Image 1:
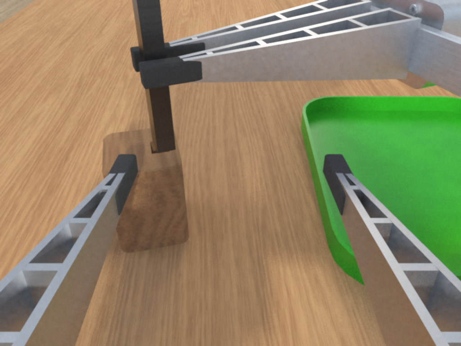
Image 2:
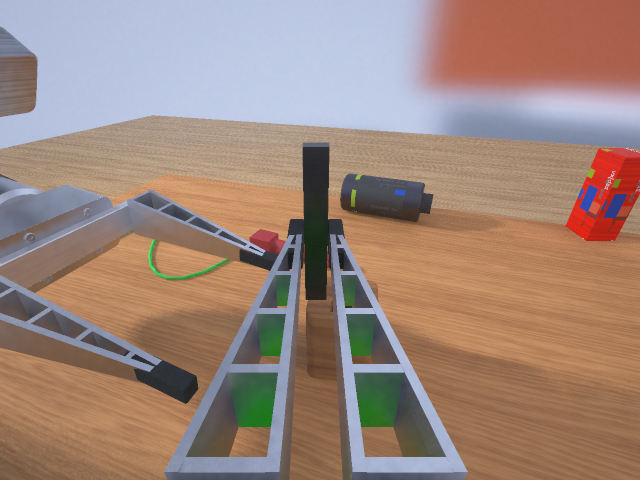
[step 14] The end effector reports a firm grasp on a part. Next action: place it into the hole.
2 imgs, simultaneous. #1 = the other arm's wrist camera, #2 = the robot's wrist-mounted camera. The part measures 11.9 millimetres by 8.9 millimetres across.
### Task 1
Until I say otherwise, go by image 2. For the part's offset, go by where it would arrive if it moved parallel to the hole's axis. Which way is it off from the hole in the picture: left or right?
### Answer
Left
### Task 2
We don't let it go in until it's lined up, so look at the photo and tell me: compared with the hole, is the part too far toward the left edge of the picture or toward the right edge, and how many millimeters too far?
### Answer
Toward the left edge, 15.1 mm
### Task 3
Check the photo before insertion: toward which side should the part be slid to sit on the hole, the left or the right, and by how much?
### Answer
The right, 15.1 mm
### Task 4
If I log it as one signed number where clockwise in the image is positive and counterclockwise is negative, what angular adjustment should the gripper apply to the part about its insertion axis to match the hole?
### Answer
8°
